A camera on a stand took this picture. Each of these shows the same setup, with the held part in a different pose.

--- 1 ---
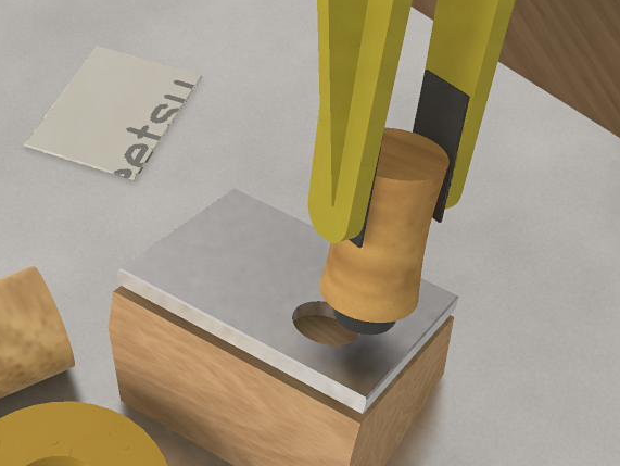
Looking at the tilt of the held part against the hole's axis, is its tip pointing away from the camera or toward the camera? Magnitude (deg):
0 deg
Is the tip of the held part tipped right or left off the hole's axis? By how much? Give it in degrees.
right, 4 deg
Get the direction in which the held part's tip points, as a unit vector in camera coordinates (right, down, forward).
[-0.12, 0.84, 0.52]
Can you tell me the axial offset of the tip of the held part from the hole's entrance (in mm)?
4.1 mm

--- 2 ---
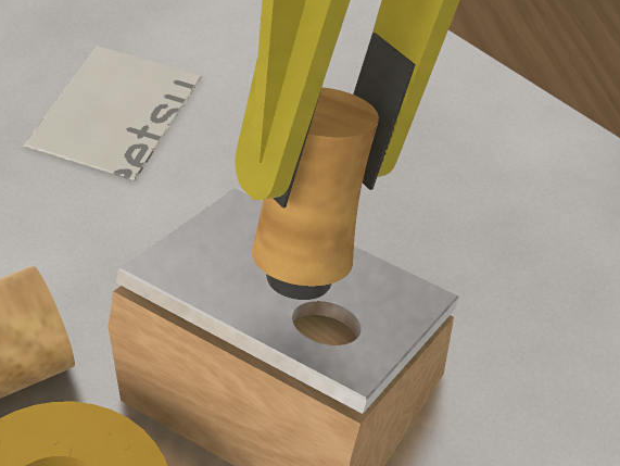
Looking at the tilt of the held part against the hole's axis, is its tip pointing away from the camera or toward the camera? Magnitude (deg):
toward, 1 deg
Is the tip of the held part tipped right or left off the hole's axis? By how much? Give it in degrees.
right, 4 deg
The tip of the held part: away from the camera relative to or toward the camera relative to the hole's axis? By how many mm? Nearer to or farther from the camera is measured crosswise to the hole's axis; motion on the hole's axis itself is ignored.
toward, 3.4 mm
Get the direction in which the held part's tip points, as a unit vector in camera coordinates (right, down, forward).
[-0.12, 0.85, 0.51]
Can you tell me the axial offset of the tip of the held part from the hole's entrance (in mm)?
10.9 mm

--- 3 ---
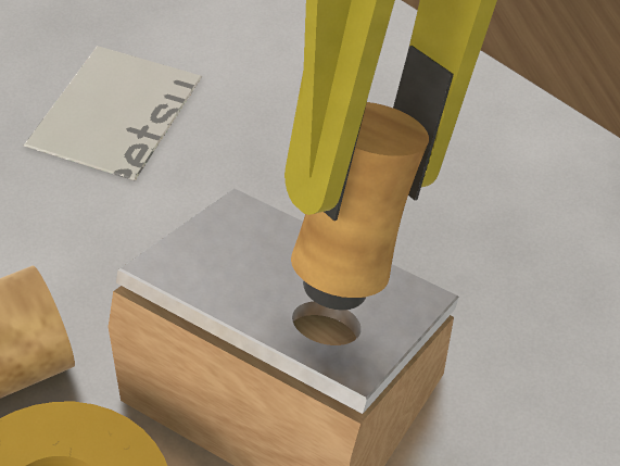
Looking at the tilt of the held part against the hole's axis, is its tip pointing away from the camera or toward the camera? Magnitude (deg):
0 deg
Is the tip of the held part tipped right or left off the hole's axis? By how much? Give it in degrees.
0 deg
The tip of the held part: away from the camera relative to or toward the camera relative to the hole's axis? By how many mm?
away, 0.1 mm
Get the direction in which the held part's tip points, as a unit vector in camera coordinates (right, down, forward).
[-0.19, 0.83, 0.52]
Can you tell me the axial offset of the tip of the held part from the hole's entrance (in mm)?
8.3 mm

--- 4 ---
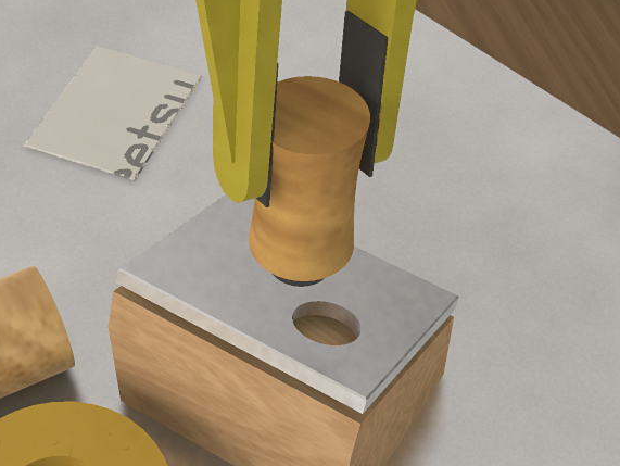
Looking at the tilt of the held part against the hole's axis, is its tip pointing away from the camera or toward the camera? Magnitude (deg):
away, 15 deg
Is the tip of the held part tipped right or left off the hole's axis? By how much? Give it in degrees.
right, 5 deg
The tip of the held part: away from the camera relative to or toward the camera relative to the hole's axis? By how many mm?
toward, 8.1 mm
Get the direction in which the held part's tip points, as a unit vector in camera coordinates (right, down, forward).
[-0.04, 0.69, 0.72]
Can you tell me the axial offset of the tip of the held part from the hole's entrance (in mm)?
18.8 mm

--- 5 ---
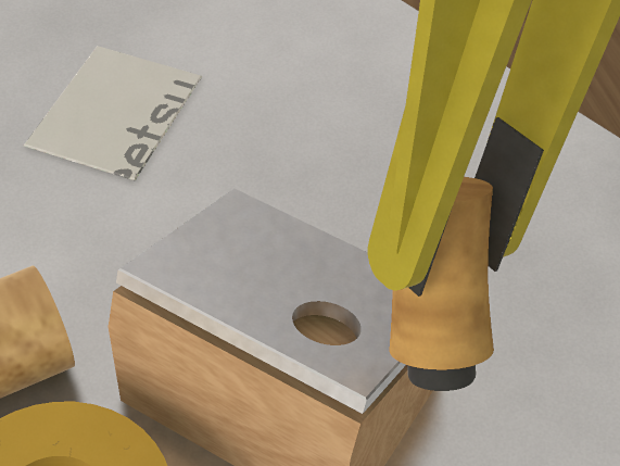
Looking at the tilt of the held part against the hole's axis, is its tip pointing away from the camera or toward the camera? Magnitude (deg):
toward, 14 deg
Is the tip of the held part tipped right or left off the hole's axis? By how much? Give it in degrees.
right, 17 deg
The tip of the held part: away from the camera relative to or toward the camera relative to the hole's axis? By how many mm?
toward, 11.0 mm
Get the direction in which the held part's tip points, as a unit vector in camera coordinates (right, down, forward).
[0.05, 0.96, 0.26]
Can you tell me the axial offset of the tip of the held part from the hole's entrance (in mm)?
3.3 mm

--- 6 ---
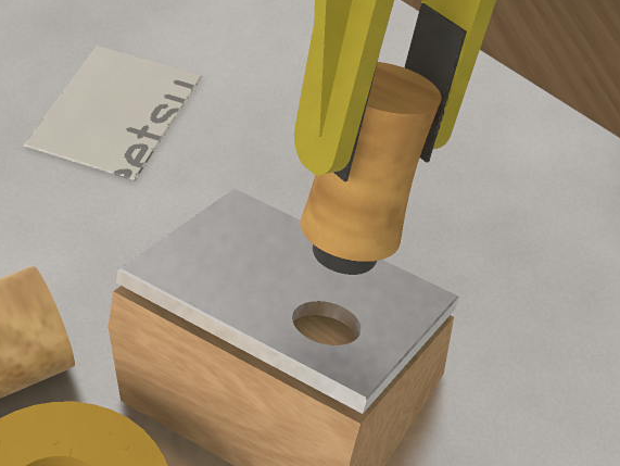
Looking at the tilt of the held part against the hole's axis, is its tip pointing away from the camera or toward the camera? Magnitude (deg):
0 deg
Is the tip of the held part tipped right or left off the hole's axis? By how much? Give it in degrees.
0 deg
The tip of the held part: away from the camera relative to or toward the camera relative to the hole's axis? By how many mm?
0.0 mm
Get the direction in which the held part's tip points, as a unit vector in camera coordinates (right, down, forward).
[-0.18, 0.83, 0.53]
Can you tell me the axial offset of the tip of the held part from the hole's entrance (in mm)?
17.3 mm

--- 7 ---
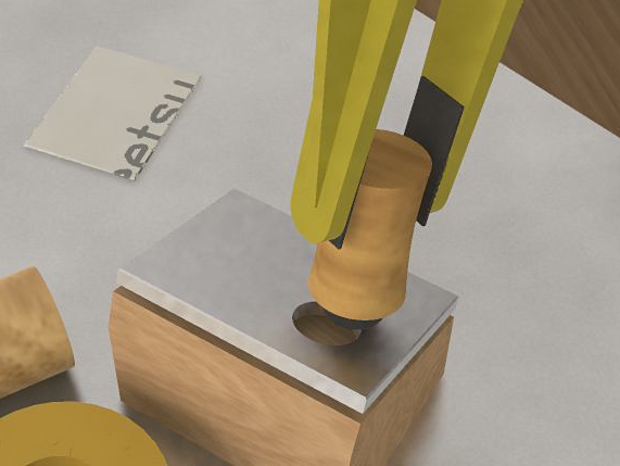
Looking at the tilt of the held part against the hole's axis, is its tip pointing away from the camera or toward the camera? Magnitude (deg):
away, 5 deg
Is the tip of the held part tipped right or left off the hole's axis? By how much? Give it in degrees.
right, 4 deg
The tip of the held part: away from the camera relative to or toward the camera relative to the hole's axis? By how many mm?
away, 4.4 mm
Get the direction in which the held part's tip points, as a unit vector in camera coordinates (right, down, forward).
[-0.10, 0.80, 0.59]
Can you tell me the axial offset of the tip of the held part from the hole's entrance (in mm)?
1.9 mm

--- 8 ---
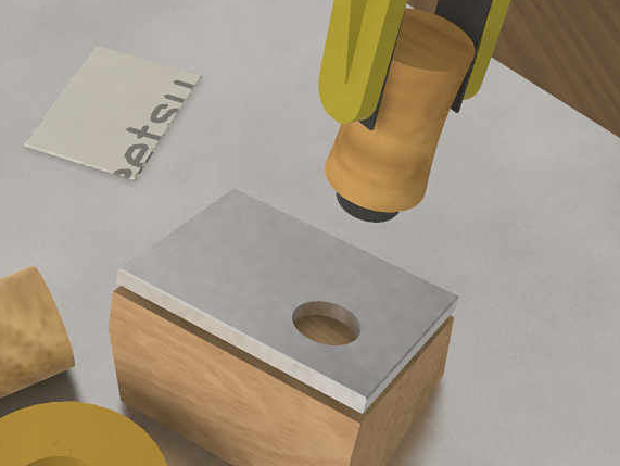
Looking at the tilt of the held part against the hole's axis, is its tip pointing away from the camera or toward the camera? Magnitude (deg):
away, 7 deg
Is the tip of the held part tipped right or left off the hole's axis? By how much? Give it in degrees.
left, 2 deg
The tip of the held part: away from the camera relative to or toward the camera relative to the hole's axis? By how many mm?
away, 3.6 mm
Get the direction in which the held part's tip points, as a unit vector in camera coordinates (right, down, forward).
[-0.20, 0.75, 0.62]
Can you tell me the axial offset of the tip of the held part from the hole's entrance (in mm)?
29.0 mm
